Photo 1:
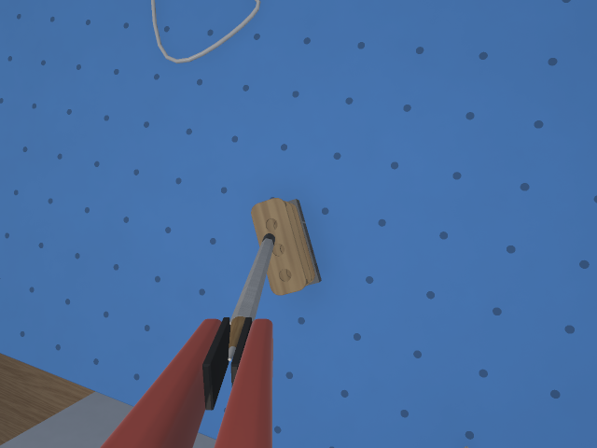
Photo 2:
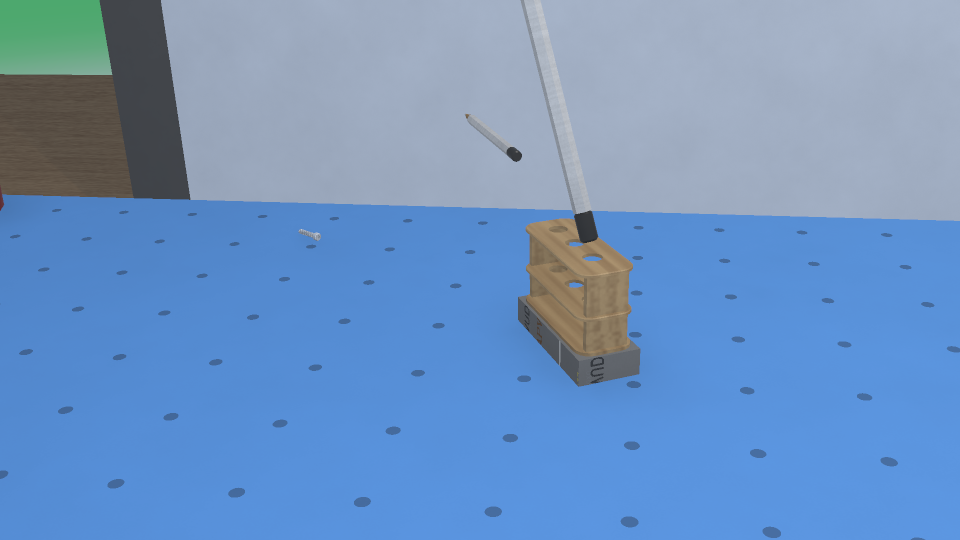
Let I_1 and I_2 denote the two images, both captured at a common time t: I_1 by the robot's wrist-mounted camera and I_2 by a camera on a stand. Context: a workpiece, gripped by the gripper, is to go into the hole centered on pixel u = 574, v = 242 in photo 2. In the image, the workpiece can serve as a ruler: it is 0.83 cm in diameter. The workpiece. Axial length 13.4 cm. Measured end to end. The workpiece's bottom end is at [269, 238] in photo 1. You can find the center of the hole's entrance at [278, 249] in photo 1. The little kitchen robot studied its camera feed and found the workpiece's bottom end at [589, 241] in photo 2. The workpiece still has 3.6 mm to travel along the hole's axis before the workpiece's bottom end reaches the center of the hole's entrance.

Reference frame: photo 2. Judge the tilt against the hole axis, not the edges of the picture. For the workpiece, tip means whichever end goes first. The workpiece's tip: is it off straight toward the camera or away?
Toward, by 13°.

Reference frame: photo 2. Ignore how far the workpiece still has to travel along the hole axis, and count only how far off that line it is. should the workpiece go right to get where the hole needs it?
no

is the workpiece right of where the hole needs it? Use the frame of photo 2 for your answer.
yes

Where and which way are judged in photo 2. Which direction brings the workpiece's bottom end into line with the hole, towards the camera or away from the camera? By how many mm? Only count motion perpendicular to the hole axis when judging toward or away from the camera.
6.8 mm away

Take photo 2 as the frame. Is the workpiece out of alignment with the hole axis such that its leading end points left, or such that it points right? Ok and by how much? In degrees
14° right

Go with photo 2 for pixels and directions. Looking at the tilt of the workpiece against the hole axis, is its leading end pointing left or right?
right
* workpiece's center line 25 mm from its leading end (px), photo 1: [266, 249]
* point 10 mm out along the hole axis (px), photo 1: [274, 250]
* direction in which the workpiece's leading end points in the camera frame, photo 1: [0.00, -0.21, 0.98]
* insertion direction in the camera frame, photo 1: [0.22, 0.04, 0.97]
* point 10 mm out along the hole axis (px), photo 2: [574, 221]
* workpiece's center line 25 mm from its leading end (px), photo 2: [576, 186]
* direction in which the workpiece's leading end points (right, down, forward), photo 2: [0.25, 0.96, 0.15]
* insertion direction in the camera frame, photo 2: [0.03, 0.92, 0.39]
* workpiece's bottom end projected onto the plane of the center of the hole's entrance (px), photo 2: [589, 248]
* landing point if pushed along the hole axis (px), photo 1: [271, 238]

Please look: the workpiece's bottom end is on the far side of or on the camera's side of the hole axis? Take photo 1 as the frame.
far side

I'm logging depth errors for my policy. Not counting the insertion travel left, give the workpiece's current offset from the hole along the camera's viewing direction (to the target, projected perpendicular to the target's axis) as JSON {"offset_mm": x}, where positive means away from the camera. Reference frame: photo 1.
{"offset_mm": 4.7}
